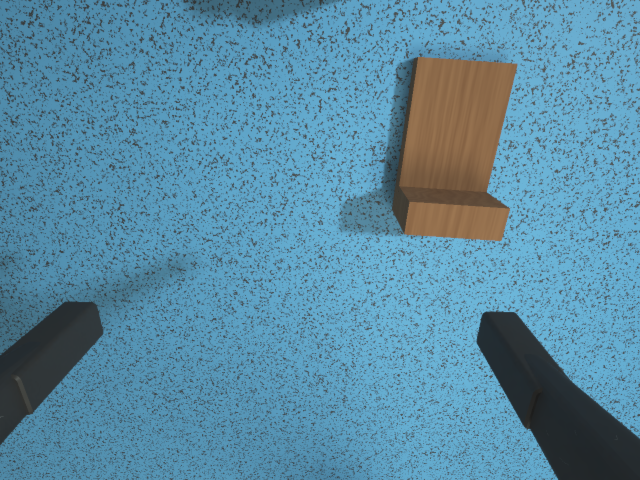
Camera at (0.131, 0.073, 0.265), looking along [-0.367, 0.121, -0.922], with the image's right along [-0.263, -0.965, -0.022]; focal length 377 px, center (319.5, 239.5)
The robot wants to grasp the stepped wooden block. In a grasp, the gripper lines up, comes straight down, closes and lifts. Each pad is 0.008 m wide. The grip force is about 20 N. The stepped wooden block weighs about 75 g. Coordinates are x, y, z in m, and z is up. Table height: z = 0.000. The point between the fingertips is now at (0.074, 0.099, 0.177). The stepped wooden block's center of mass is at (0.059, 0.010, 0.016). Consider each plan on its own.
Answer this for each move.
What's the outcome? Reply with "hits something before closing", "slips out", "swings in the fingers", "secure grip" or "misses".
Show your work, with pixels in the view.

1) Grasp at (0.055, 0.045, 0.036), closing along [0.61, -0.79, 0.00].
Open fingertips: (349, 257) and (463, 126)
Their height above the table: 0.036 m
Way in: clear.
The fingers overlap it by 0.013 m from their tips.
They meet a corner or a slope.
That's too steep for friction to hold.
Answer: slips out

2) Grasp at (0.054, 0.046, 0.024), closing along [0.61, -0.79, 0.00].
Open fingertips: (347, 251) and (456, 126)
Their height above the table: 0.024 m
Way in: clear.
The fingers overlap it by 0.025 m from their tips.
They meet a corner or a slope.
That's too steep for friction to hold.
Answer: slips out

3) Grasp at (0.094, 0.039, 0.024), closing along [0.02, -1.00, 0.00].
Open fingertips: (314, 154) and (485, 104)
Their height above the table: 0.024 m
Way in: clear.
Between the pads: nothing. They close 0.011 m short of it.
Answer: misses

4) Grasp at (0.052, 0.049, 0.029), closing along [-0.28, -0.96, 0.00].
Open fingertips: (312, 197) and (477, 200)
Their height above the table: 0.029 m
Way in: a finger hits the stepped wooden block at (488, 216).
Answer: hits something before closing

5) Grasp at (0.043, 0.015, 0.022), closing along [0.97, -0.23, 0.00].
Open fingertips: (455, 111) and (440, 267)
Their height above the table: 0.022 m
Way in: clear.
The fingers overlap it by 0.027 m from their tips.
Width at the pads: 0.021 m
Once gripped, the pads press on it head-on.
Weight: about 75 g
Center of mass: (448, 168), 0.025 m horizontally from the middle of where it's gripped
The pads can hold that.
Answer: secure grip

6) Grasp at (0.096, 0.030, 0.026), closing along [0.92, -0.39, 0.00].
Open fingertips: (394, 205) and (434, 22)
Their height above the table: 0.026 m
Way in: a finger hits the stepped wooden block at (407, 218).
Answer: hits something before closing
